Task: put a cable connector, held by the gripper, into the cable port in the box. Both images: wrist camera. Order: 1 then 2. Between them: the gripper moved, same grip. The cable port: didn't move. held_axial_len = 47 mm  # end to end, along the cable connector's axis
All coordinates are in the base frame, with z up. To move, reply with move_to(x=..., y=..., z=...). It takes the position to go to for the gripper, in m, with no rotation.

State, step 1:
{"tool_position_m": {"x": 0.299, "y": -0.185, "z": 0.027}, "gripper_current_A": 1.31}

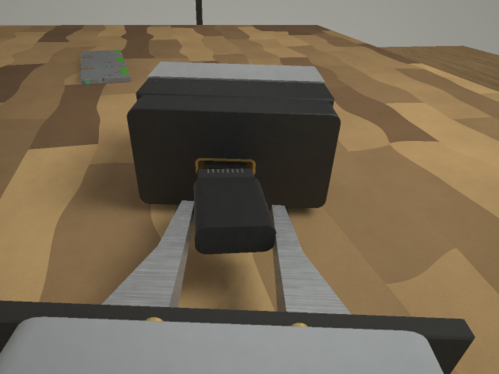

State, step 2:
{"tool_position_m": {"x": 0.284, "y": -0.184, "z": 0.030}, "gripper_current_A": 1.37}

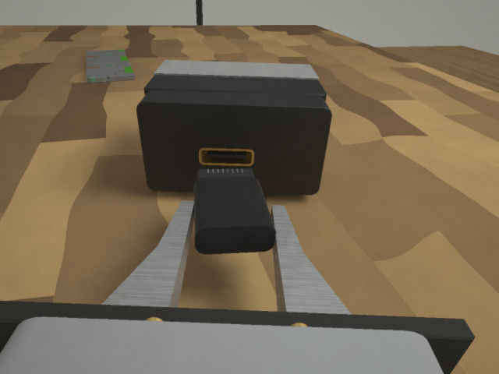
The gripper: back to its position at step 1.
move_to(x=0.299, y=-0.185, z=0.027)

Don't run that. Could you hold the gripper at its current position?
move_to(x=0.284, y=-0.184, z=0.030)
